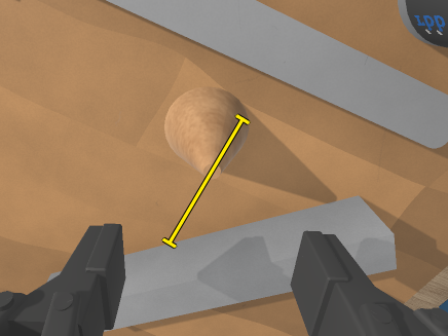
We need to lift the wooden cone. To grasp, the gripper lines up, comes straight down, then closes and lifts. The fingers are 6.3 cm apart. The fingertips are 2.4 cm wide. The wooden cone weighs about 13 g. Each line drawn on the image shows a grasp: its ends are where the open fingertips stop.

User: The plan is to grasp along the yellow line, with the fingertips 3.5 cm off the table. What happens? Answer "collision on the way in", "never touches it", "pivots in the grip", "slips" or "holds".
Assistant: holds
